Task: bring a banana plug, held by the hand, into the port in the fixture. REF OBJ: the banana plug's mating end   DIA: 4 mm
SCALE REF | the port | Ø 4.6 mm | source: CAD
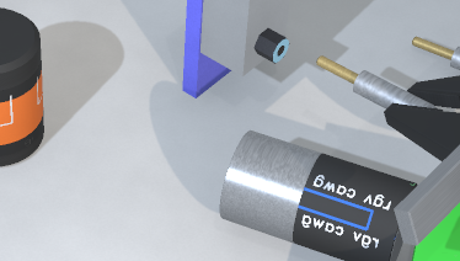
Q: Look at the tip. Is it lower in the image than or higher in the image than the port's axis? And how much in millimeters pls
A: higher, 3.8 mm
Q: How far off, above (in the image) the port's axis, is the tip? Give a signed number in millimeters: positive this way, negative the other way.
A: 3.8
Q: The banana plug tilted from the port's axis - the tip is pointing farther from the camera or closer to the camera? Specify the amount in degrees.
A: farther, 1°
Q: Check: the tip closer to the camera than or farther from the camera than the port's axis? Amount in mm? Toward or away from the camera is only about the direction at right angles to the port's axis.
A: closer, 4.0 mm
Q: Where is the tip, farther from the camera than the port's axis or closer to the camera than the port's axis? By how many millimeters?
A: closer, 4.0 mm
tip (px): (318, 59)
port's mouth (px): (280, 50)
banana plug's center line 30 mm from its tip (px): (388, 96)
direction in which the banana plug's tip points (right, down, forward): [-0.74, -0.42, 0.52]
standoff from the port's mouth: 16.7 mm
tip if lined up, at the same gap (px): (317, 70)
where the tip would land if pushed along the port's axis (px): (281, 39)
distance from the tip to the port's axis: 5.5 mm
